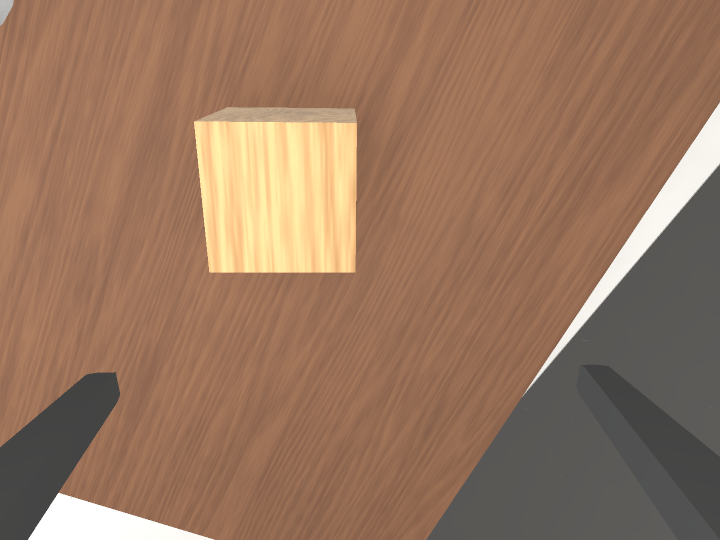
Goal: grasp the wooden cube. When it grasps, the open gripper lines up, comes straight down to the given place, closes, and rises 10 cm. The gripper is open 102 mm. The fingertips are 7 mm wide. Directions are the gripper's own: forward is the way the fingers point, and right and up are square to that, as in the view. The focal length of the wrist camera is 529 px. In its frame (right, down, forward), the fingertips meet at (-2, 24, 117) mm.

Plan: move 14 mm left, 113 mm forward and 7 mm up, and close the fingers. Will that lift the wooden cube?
Yes
